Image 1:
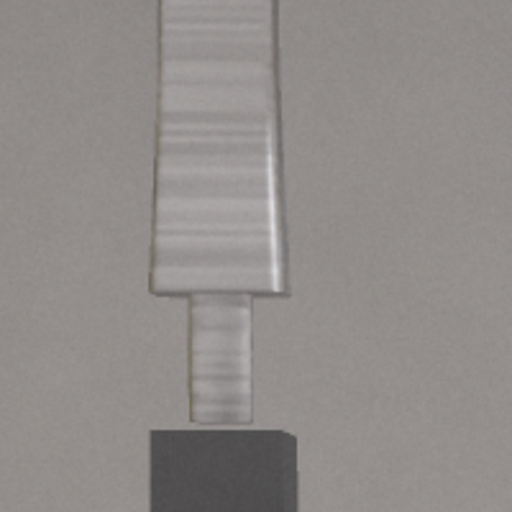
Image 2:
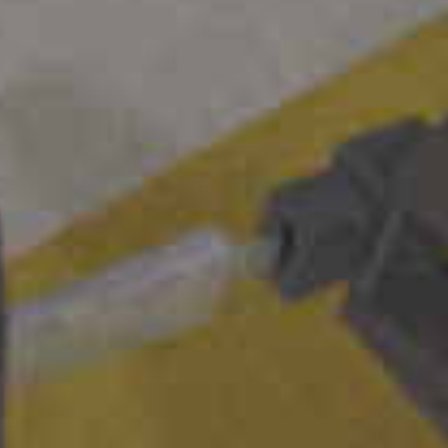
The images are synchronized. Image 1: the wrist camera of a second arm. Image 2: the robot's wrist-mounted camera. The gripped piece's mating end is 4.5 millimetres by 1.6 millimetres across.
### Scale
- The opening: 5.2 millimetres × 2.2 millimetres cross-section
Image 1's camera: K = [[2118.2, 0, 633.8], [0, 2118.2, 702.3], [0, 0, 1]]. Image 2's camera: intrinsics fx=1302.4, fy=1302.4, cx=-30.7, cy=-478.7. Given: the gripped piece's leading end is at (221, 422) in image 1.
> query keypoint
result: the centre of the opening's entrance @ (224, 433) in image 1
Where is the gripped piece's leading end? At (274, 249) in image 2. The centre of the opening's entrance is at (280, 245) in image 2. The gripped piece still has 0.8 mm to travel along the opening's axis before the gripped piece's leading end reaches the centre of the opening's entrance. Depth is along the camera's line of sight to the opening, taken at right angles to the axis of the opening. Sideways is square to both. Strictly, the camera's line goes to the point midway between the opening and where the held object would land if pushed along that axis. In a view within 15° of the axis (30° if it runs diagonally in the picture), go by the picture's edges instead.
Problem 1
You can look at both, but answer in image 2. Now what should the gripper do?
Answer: It's lined up and straight, so slide it straight in.
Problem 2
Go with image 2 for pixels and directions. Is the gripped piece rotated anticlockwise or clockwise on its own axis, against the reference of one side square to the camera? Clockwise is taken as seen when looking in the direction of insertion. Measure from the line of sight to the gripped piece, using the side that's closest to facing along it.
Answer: Anticlockwise
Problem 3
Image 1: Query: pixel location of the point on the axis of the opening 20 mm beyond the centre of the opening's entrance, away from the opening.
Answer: (221, 142)
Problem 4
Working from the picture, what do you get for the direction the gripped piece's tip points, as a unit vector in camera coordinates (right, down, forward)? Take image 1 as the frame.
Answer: [-0.01, 1.00, 0.06]
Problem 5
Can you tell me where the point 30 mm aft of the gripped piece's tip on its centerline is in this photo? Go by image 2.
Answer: (30, 341)
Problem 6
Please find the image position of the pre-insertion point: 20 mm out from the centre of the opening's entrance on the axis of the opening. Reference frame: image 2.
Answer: (125, 304)
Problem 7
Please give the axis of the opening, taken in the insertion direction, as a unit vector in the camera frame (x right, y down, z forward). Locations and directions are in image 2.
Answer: [0.84, 0.03, 0.54]
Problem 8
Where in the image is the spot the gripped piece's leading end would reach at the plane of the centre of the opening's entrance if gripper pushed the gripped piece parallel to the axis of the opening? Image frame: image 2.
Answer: (279, 247)
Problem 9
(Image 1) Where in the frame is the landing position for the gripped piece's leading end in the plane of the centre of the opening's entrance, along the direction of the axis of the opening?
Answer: (221, 433)
